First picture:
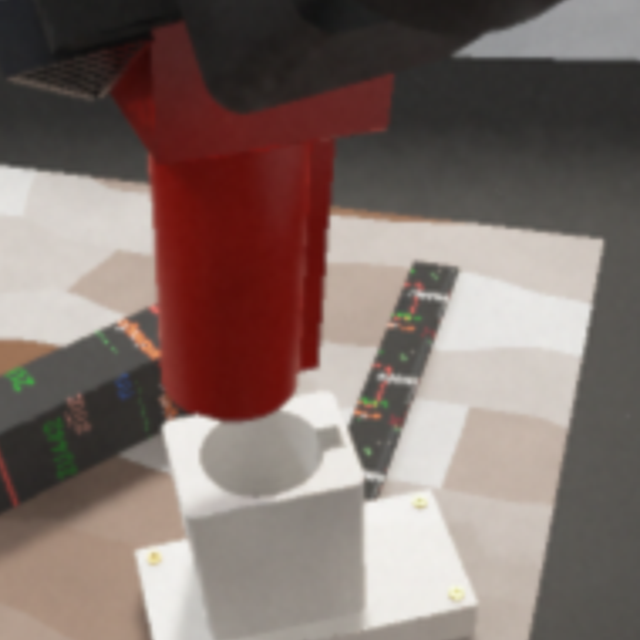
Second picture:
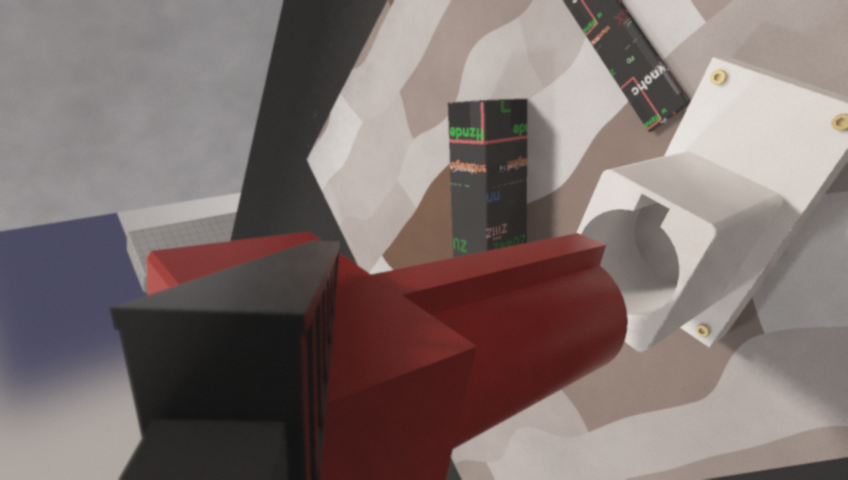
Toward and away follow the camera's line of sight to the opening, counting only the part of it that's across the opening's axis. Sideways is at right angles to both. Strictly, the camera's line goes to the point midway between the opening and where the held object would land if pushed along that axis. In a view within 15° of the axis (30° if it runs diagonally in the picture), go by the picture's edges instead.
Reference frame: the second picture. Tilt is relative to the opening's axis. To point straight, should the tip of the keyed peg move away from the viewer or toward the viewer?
toward
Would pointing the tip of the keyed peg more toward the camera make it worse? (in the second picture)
No
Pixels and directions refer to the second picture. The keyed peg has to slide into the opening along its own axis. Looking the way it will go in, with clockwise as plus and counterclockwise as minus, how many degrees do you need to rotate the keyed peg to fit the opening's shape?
+11°
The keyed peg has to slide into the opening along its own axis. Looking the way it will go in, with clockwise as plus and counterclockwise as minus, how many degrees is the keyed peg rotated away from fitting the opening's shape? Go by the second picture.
-11°
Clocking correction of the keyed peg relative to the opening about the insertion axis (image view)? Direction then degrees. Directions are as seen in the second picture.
CW 11 deg
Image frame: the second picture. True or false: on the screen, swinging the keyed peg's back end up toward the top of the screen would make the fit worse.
True
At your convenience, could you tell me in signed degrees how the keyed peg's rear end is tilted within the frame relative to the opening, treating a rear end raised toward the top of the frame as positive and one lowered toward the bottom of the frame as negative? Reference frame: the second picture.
+4°
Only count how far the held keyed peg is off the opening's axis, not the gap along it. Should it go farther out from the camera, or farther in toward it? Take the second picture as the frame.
Farther in toward the camera, 3.5 mm.
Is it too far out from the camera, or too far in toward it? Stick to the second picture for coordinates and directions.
Too far out from the camera, 3.5 mm.
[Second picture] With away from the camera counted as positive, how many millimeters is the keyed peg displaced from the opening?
3.5 mm
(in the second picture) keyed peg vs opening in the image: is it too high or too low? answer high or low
low
